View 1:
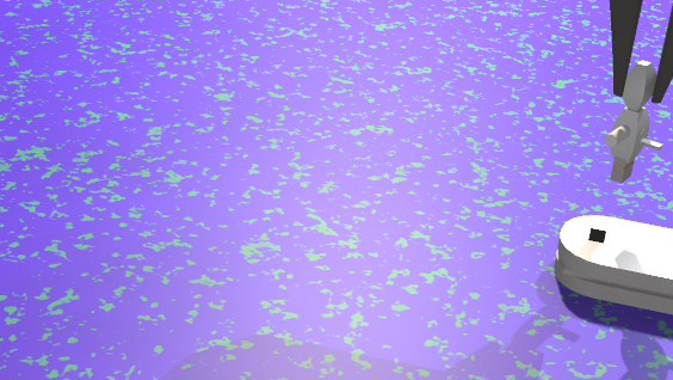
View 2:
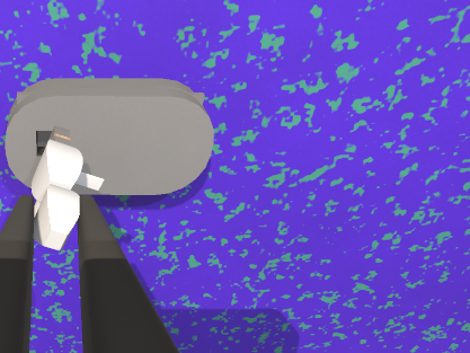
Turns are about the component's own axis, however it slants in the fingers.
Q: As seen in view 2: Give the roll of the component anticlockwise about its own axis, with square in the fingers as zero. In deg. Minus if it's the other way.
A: -20
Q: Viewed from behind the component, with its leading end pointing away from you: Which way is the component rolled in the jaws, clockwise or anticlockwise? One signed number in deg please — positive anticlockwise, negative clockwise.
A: -20
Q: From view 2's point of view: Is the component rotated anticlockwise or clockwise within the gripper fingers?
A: Clockwise
